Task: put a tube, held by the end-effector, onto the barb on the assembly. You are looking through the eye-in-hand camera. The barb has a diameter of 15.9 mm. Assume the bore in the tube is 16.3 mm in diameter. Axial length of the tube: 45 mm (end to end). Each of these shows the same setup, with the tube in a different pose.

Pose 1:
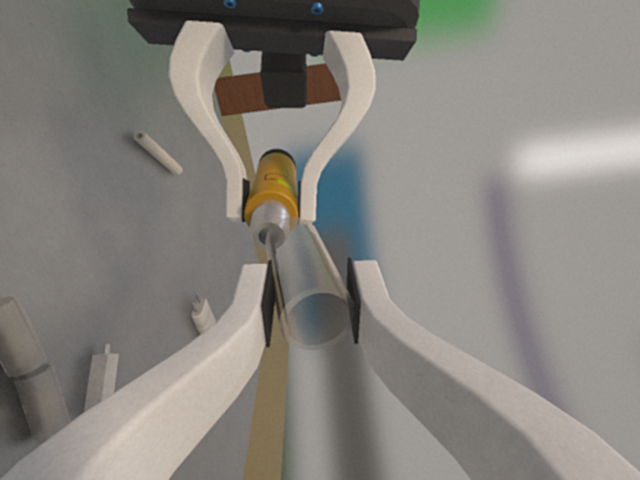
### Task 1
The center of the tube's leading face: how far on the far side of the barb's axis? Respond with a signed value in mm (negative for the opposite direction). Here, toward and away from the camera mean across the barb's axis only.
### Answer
-2
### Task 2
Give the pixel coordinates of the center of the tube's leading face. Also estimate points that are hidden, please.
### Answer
[292, 241]
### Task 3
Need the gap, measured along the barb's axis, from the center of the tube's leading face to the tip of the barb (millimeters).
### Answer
6

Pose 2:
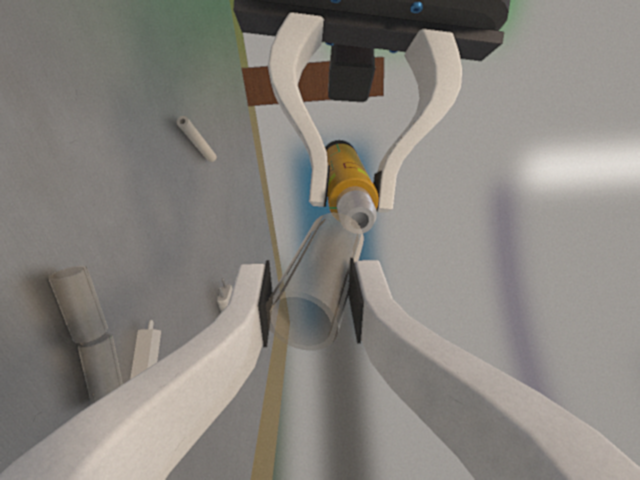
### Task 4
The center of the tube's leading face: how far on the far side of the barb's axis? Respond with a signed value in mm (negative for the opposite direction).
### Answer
-4
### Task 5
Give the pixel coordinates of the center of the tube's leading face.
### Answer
[336, 236]
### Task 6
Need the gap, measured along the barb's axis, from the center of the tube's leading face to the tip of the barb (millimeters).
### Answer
15

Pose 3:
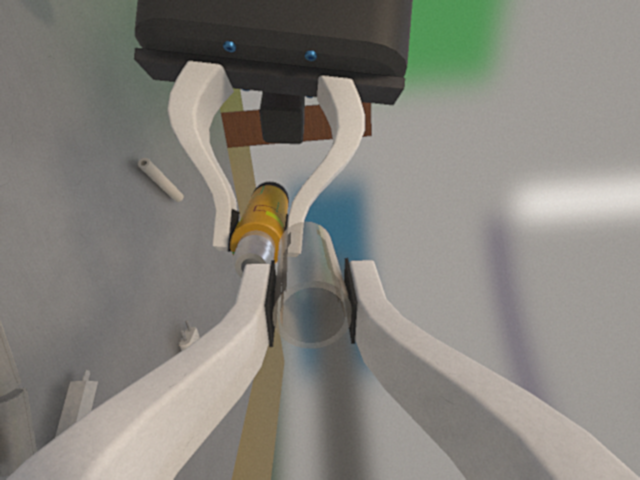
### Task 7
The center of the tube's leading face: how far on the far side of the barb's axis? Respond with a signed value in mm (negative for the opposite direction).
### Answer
-13
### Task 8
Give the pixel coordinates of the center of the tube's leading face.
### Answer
[305, 246]
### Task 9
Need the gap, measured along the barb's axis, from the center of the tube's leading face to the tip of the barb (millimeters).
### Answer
1

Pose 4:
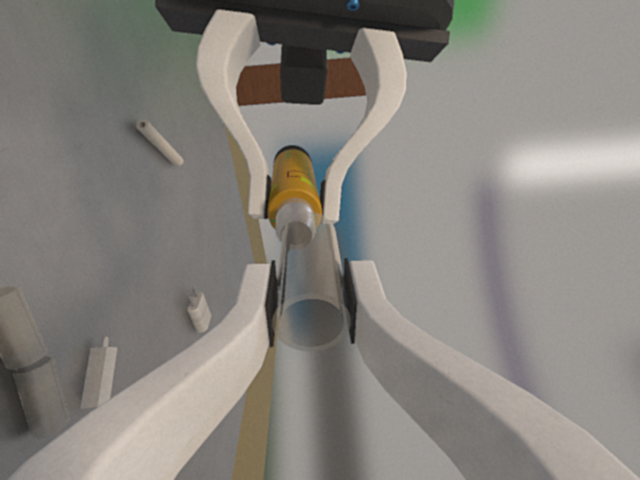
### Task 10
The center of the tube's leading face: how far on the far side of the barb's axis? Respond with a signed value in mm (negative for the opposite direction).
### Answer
-1
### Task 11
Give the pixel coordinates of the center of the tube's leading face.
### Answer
[309, 235]
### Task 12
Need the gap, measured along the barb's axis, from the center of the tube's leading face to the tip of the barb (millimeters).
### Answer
3

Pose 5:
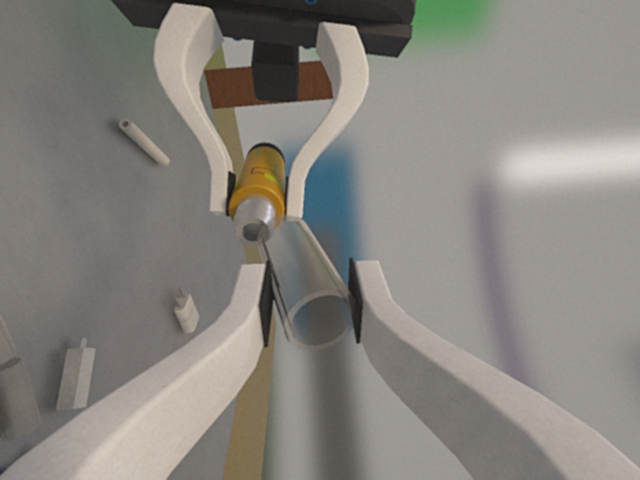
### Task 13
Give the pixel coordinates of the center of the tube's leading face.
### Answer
[284, 238]
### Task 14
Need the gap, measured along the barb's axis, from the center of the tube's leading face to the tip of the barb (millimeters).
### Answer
3

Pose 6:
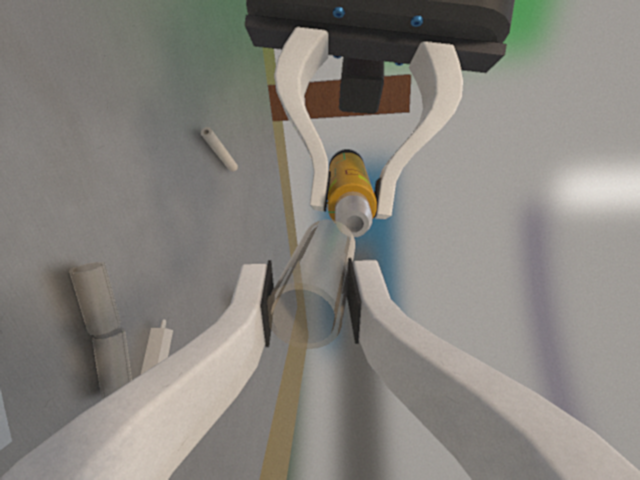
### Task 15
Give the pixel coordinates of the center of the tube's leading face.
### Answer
[328, 244]
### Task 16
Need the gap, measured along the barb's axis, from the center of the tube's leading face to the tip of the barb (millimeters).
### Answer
17
